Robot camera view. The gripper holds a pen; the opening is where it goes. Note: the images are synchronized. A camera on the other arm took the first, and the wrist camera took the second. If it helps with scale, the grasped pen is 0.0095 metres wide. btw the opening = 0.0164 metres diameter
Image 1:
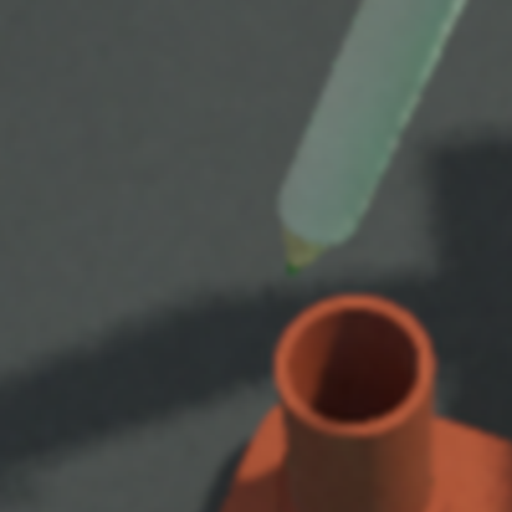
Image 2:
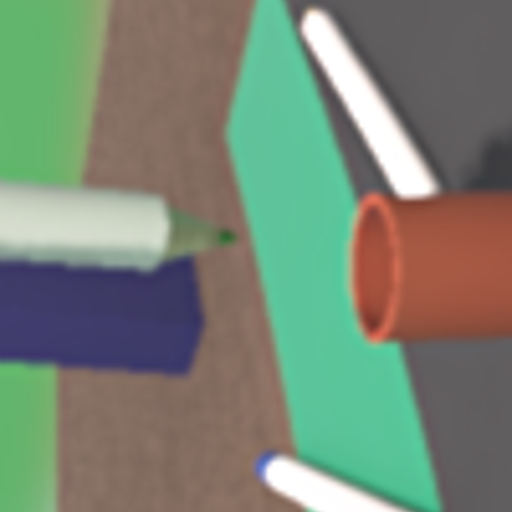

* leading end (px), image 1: (290, 271)
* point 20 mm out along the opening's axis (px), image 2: (226, 270)
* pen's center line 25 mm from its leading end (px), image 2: (63, 224)
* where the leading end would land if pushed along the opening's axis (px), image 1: (298, 340)
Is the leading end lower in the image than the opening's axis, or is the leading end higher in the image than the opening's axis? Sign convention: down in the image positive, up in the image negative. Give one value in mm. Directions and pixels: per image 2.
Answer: -4.2
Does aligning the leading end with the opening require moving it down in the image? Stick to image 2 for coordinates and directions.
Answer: yes
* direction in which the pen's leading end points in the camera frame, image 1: [-0.31, 0.55, 0.78]
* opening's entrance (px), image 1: (354, 365)
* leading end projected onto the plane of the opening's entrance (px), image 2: (356, 236)
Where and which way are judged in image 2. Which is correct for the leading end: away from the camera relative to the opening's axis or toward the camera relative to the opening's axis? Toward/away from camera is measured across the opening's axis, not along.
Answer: away
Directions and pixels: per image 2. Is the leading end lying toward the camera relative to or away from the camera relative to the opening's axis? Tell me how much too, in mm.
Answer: away, 6.6 mm
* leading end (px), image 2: (235, 238)
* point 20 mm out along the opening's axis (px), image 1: (348, 286)
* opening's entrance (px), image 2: (372, 268)
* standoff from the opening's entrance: 17.4 mm
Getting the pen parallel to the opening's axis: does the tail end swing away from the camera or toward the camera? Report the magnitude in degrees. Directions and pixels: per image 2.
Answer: away, 17.6°
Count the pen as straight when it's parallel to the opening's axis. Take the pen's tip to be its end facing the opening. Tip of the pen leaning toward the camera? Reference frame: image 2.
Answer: No
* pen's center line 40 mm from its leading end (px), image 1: (384, 64)
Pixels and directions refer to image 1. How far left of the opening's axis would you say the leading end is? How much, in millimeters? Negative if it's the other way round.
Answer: 6.6
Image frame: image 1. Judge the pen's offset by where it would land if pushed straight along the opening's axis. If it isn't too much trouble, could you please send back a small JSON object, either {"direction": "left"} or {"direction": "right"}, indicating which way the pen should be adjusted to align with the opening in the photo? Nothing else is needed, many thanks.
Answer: {"direction": "right"}
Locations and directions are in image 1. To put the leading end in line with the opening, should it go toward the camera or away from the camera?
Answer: toward
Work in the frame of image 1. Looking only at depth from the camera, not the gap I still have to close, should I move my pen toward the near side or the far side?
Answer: Toward the near side.
